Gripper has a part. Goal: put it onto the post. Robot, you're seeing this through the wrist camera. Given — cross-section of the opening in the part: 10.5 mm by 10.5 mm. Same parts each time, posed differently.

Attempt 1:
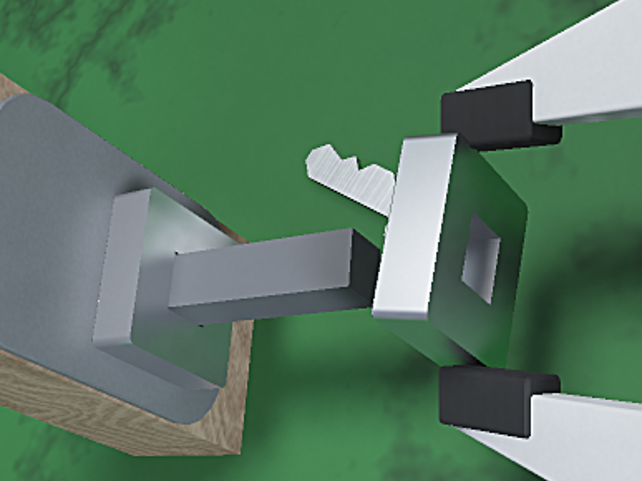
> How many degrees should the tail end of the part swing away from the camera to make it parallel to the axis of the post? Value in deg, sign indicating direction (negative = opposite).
2.7

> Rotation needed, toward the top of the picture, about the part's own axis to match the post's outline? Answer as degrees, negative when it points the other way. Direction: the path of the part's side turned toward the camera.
-0.3

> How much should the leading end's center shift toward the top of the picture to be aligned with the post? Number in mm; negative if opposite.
-0.2

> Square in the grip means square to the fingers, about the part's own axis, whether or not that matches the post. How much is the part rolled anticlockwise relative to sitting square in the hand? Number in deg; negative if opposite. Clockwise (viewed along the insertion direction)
-20.8

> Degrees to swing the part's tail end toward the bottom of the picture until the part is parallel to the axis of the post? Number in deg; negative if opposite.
-6.8

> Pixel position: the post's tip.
x=365, y=267

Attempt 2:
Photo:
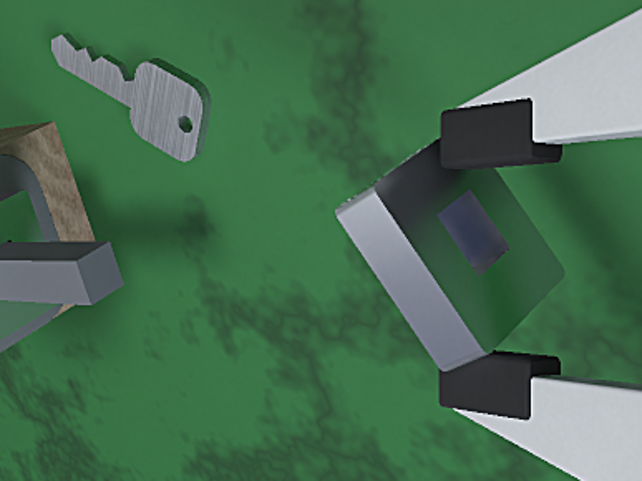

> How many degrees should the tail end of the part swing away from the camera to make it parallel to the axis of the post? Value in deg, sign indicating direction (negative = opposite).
7.9

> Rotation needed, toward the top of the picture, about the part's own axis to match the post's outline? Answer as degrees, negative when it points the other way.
-0.7

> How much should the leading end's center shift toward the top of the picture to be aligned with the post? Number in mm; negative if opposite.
-4.1

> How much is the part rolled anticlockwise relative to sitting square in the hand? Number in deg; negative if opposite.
25.9

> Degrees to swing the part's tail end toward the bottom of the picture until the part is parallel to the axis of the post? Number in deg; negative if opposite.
23.1

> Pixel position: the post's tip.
x=100, y=273

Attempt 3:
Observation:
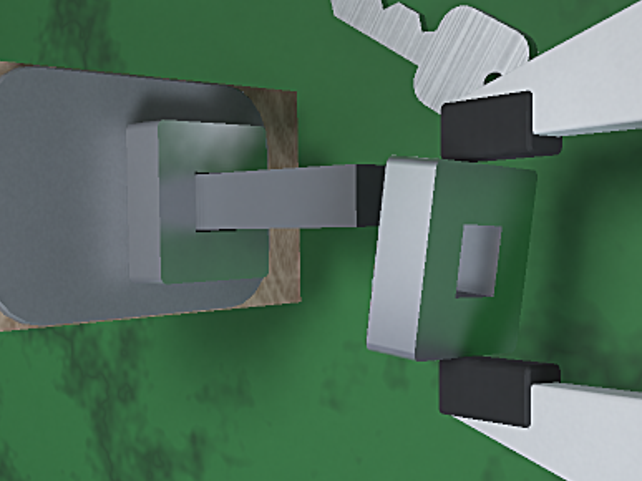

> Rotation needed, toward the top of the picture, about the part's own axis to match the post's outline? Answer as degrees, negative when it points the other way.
-2.4

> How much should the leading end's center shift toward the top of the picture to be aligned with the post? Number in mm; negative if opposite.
9.1

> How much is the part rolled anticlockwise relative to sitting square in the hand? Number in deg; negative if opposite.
0.0

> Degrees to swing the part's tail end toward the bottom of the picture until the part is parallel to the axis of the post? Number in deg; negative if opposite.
-7.2

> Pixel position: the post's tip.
x=374, y=195

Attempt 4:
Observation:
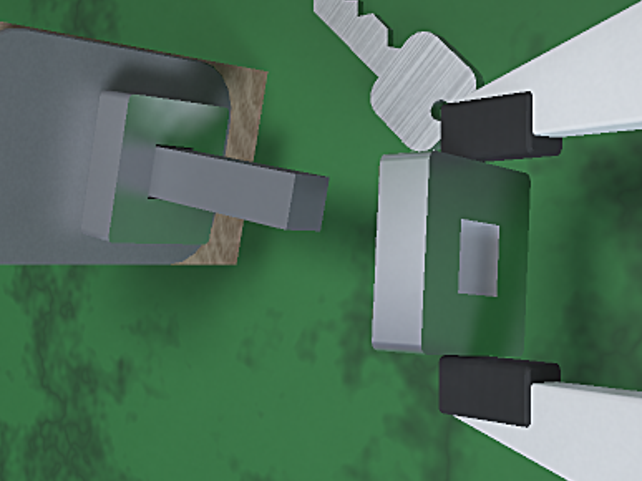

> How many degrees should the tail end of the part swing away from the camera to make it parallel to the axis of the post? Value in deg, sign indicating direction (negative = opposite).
2.6

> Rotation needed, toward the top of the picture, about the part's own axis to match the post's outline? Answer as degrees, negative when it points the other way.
-3.8

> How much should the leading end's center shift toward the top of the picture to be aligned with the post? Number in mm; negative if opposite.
4.2

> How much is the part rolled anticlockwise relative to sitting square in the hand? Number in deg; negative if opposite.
-3.8

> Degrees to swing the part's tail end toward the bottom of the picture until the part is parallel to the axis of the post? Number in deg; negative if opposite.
11.4

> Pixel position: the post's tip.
x=308, y=203

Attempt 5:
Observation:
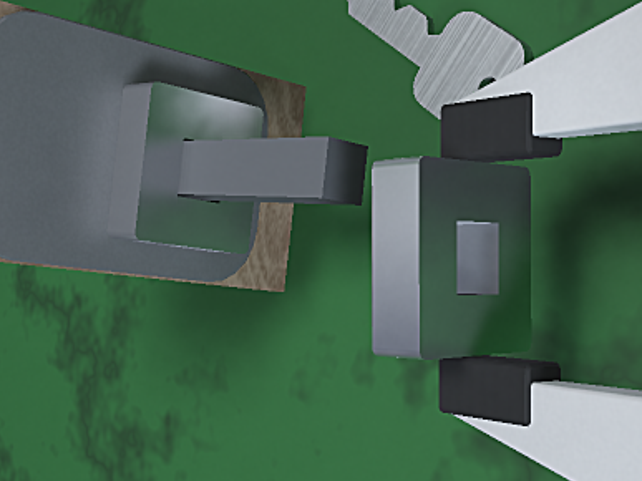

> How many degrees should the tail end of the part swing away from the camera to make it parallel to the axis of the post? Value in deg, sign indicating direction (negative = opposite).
-0.7

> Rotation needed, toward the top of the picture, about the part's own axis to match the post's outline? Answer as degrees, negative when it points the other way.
4.9

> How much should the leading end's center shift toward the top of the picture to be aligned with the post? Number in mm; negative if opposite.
12.9

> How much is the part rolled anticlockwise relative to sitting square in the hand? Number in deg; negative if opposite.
-0.1

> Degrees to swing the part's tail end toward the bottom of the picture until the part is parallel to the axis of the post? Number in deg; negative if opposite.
4.0

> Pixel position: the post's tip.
x=345, y=171

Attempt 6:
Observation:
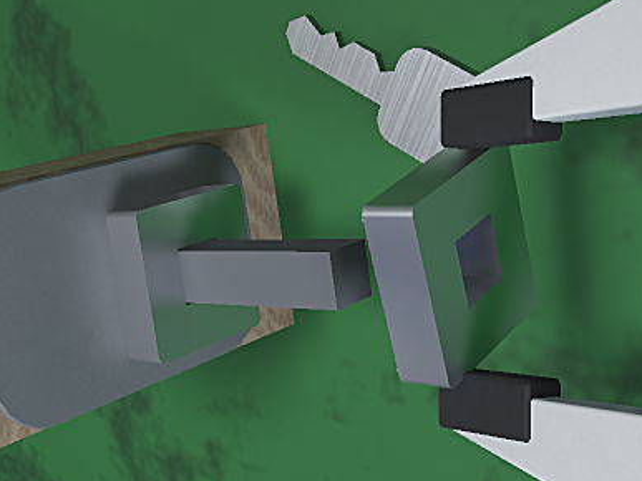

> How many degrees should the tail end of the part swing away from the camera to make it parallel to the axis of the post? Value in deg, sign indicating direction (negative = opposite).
-1.3

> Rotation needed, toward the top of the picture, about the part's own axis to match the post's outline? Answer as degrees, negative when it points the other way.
11.4

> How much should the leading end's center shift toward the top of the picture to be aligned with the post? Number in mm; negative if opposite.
-2.6

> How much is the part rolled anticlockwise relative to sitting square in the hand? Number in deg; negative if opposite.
24.8

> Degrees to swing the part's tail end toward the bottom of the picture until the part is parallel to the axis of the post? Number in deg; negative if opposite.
-1.6

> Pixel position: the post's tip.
x=351, y=274
